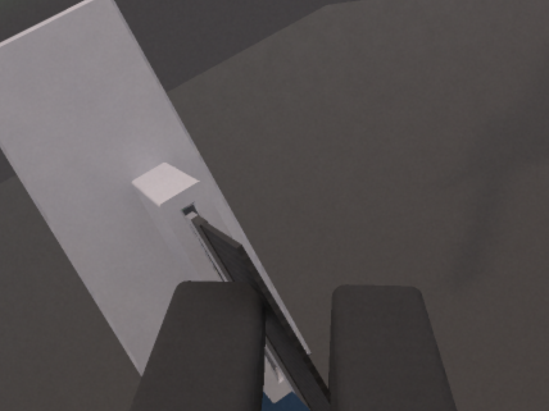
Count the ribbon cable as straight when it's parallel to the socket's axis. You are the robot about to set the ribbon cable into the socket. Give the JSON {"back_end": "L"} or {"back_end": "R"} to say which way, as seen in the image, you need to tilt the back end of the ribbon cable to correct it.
{"back_end": "R"}
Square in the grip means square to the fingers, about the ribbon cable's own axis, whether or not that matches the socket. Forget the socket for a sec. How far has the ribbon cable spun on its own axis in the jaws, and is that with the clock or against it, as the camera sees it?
32.6 degrees against the clock
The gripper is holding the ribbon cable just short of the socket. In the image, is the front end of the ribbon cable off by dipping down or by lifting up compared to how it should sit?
down
